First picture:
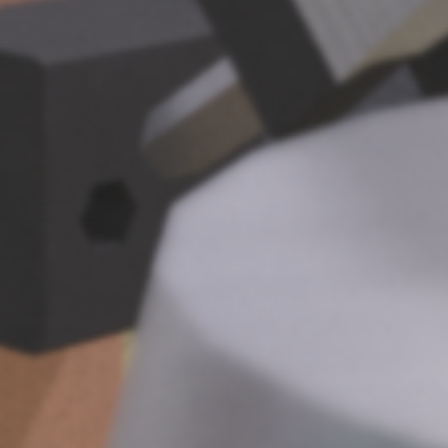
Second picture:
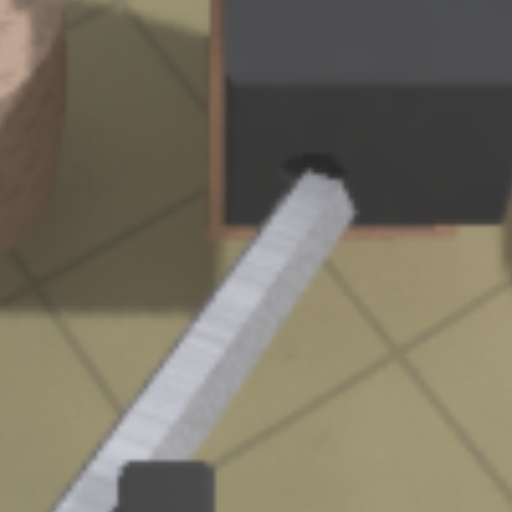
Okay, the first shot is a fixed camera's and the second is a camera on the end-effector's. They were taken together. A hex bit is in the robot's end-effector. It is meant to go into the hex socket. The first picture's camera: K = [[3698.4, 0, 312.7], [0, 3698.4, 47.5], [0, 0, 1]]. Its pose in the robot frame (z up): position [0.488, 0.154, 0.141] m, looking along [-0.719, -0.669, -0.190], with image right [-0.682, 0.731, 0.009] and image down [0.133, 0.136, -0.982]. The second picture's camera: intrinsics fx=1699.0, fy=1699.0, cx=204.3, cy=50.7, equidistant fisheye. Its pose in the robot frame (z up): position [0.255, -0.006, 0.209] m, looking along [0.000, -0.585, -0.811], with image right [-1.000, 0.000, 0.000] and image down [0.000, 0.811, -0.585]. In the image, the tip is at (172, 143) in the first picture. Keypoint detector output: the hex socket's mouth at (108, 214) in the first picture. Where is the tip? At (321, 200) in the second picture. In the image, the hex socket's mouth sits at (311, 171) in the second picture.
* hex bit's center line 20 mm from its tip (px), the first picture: (237, 99)
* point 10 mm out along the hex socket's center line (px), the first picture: (180, 232)
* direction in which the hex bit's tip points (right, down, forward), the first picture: [-0.33, 0.22, 0.92]
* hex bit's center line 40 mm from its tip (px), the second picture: (148, 446)
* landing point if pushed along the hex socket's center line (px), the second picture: (318, 128)
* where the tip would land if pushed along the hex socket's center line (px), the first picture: (110, 130)

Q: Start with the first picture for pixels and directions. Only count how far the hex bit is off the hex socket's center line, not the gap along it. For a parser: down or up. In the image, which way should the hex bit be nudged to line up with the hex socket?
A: down

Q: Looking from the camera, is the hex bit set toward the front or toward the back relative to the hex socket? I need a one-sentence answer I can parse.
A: It is set toward the front.

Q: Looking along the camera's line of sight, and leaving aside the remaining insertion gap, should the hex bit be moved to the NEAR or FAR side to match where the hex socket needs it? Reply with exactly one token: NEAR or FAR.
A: FAR

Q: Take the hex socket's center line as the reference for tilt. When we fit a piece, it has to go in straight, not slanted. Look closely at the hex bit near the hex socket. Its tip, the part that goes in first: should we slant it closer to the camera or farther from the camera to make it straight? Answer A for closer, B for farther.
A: A

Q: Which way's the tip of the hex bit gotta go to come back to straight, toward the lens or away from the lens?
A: Toward

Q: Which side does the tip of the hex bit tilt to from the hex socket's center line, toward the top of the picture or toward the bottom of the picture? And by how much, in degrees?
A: down, 15 deg

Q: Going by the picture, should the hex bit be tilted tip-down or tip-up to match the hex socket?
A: tip-up
